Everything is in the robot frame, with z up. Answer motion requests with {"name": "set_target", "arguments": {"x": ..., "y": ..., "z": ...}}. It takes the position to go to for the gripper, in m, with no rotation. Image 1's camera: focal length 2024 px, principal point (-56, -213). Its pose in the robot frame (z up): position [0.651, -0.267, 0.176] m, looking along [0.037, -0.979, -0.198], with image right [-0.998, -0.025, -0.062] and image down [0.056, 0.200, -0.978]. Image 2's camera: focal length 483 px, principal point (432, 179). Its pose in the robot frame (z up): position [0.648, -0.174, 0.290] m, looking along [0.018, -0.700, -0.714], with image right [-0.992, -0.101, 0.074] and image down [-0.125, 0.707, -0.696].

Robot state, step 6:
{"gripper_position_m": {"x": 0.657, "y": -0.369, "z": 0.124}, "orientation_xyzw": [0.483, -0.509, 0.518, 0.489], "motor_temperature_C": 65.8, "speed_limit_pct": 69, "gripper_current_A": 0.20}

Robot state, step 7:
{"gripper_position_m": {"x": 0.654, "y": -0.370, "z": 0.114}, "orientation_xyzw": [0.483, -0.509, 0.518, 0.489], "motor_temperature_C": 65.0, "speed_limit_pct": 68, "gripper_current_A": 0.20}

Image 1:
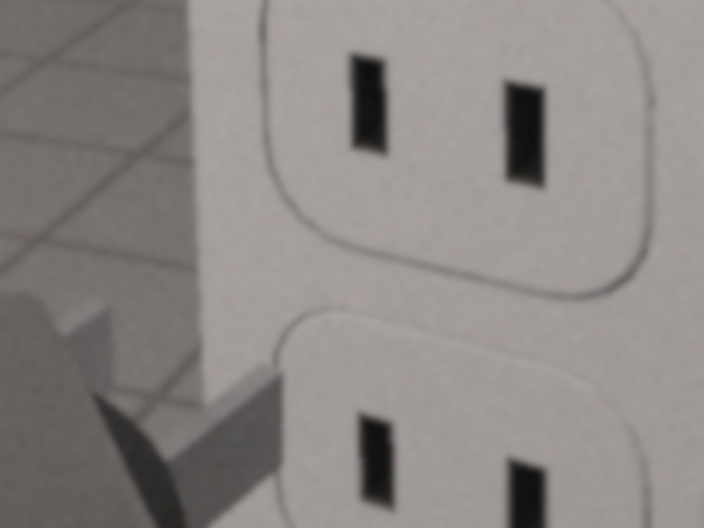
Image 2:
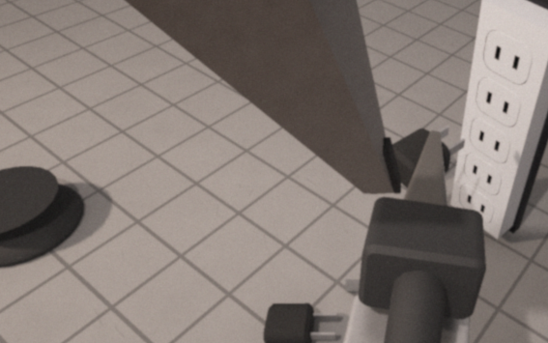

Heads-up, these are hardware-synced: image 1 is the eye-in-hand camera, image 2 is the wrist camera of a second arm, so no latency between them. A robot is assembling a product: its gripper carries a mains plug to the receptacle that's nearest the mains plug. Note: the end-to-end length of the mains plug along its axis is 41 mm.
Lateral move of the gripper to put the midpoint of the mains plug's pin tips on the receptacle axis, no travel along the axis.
{"name": "set_target", "arguments": {"x": 0.655, "y": -0.371, "z": 0.118}}

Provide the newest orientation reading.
[0.483, -0.509, 0.518, 0.489]
